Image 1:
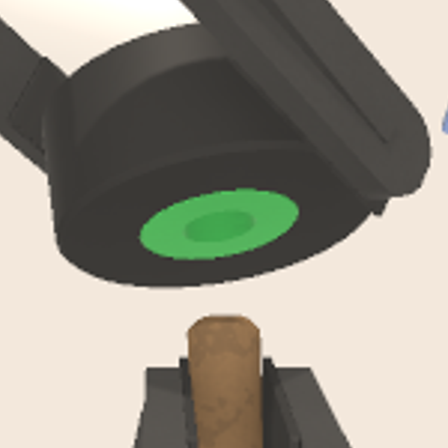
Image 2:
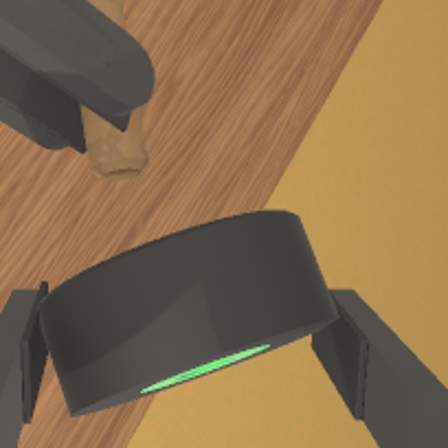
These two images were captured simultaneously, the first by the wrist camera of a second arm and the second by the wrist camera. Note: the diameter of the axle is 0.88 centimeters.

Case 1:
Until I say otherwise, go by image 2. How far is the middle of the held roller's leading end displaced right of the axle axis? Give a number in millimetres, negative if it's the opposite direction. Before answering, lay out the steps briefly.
Leading end at (167, 264), axle at (120, 175)
Gap along the axis ≈ 13.7 mm
Pushed straight on, it lands at (152, 177)
Its miss has a component of 31.2 px right
Scale that way ≈ 6.61 px/mm
Offset = 31.2 / 6.61 = 4.7 mm
=> 4.7

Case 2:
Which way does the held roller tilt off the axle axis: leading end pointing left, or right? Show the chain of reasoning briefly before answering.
Leading end at (167, 264)
10 mm back along its center line: (189, 326)
If it were straight, that would be at (178, 329)
The difference has a component of 12.1 px right
At about 6.68 px/mm, that's 12.1 / 6.68 = 1.8 mm
Its back end leans asin(1.8 / 10) = 10° that way, so its leading end points left
=> left

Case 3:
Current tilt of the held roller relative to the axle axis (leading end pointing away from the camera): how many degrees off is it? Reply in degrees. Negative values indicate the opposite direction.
1

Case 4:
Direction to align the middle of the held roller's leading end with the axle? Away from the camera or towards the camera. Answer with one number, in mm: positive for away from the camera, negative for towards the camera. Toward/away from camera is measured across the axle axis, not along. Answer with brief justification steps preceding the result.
Image 2: leading end at (167, 264), axle at (120, 175)
Image 1: leading end at (219, 227), axle at (223, 320)
Let g be the gap along the axis, d the offset away from image 2's camera, and s the offset to the right in image 2
s ≈ 4.7 mm
In image 2 it looks 14.4 mm out along the axis: 0.96 g + 0.27 d - 0.01 s = 14.4
In image 1 it looks -0.4 mm across the axis (right is positive): 0.69 d - 0.73 s = -0.4
Solving: g = 13.8 mm, d = 4.4 mm
=> -4.4

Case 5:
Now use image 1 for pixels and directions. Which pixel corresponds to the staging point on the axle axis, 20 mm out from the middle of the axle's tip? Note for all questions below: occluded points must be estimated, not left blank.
(221, 162)

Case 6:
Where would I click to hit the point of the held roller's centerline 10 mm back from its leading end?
(207, 157)

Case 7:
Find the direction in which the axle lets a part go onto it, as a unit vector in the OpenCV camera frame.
[0.00, 0.98, -0.19]

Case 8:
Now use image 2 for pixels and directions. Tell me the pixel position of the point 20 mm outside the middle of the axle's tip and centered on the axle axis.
(141, 306)

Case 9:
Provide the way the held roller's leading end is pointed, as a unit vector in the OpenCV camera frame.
[-0.34, -0.93, 0.16]

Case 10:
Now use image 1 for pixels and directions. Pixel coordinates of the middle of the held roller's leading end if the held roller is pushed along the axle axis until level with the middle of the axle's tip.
(220, 331)
